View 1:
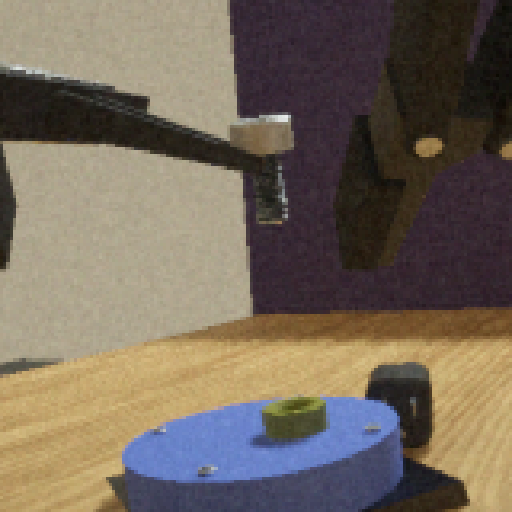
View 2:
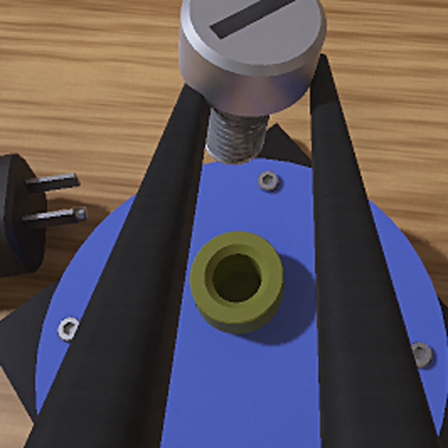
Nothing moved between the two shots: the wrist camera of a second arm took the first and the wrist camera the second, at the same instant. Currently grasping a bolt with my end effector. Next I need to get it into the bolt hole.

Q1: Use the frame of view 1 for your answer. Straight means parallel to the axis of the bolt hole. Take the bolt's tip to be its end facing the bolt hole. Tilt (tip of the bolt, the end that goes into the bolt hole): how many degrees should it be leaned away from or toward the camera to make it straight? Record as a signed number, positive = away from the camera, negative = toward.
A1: -10°

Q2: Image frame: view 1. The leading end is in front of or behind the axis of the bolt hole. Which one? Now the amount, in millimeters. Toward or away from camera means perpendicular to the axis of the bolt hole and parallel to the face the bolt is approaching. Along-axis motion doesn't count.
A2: In front, 4.3 mm

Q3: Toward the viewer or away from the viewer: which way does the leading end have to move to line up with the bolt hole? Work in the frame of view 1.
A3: Away

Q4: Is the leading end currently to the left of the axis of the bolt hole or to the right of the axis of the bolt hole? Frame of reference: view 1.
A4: Right

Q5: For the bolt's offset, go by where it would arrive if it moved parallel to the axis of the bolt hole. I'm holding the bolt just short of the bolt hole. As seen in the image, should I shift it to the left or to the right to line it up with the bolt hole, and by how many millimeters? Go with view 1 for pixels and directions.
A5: To the left, 2.3 mm
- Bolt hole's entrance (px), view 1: (293, 404)
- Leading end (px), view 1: (273, 220)
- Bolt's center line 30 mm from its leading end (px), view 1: (261, 140)
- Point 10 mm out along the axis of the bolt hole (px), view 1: (289, 379)
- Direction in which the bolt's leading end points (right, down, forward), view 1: [0.16, 0.96, 0.21]
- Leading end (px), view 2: (232, 139)
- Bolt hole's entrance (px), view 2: (236, 275)
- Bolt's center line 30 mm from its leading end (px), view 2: (250, 43)
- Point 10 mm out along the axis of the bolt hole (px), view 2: (234, 262)
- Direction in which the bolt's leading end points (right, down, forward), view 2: [-0.15, 0.62, 0.77]
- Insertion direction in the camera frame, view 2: [0.00, 0.57, 0.82]
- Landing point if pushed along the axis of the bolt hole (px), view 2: (250, 262)
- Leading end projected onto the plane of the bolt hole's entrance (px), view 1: (299, 406)
